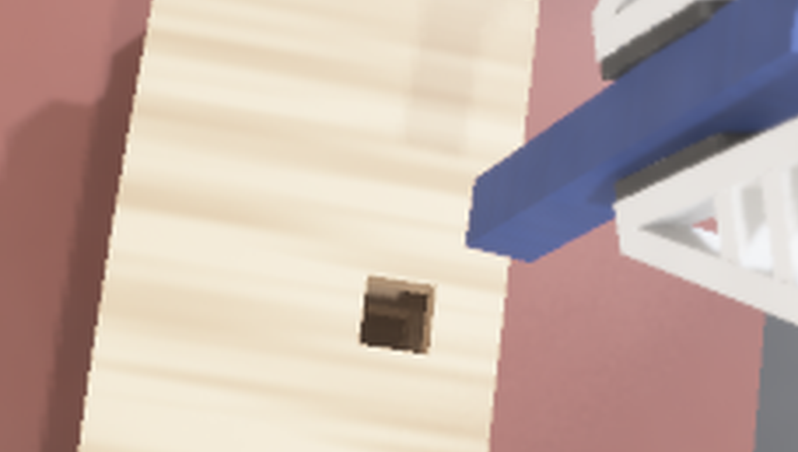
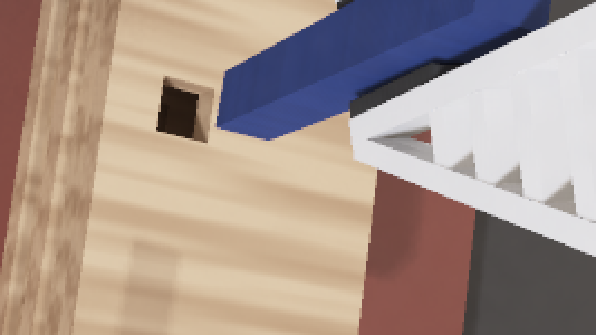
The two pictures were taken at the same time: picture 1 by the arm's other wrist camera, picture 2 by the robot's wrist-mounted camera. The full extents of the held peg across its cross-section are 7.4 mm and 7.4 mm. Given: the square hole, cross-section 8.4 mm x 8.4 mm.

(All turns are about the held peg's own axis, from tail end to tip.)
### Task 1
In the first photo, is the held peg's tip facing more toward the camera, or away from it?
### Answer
Away
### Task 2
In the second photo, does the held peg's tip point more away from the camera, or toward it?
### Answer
Away
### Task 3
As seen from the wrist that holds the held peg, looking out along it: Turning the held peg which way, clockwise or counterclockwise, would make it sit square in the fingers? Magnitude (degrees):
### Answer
16 deg counterclockwise
